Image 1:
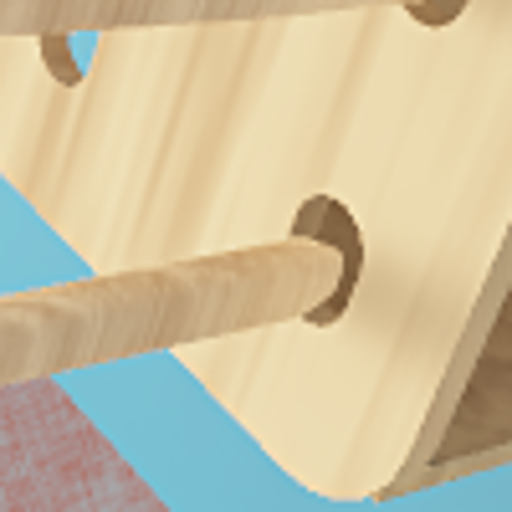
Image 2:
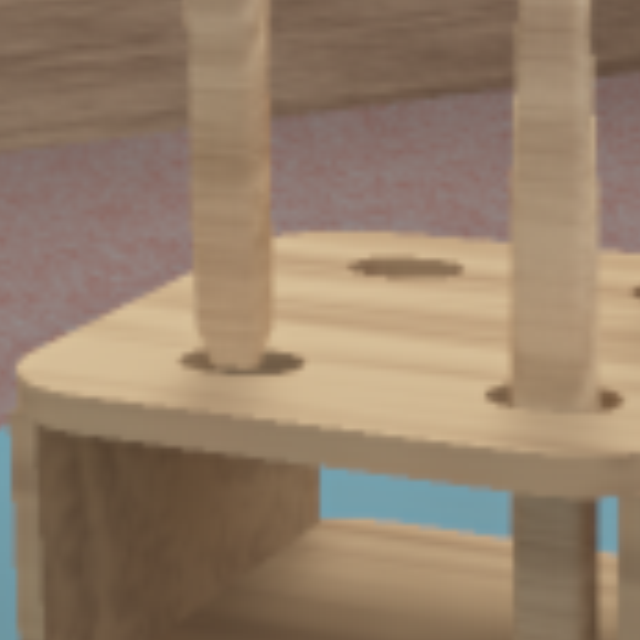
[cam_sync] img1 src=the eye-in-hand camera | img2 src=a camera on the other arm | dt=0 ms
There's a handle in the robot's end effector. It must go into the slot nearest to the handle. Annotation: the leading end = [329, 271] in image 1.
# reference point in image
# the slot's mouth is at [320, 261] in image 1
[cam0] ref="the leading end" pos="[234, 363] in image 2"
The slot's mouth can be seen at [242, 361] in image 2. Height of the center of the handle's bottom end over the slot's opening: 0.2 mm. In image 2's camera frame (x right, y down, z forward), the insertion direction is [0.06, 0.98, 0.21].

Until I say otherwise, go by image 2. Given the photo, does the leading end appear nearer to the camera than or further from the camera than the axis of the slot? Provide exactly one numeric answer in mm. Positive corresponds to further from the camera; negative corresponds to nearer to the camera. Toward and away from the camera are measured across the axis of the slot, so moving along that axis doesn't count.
-1
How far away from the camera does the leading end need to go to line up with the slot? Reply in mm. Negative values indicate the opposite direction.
1
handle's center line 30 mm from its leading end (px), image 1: [62, 328]
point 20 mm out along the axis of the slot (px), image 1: [148, 297]
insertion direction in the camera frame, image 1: [0.80, -0.15, 0.58]
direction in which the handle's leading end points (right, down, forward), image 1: [0.80, -0.15, 0.58]
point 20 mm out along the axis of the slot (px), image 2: [237, 162]
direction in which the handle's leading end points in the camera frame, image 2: [0.05, 0.98, 0.21]
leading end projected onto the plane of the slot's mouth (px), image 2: [234, 365]
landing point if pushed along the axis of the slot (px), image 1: [330, 271]
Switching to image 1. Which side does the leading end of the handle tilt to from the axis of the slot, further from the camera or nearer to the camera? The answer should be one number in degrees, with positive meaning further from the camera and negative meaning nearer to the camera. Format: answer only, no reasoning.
0.0
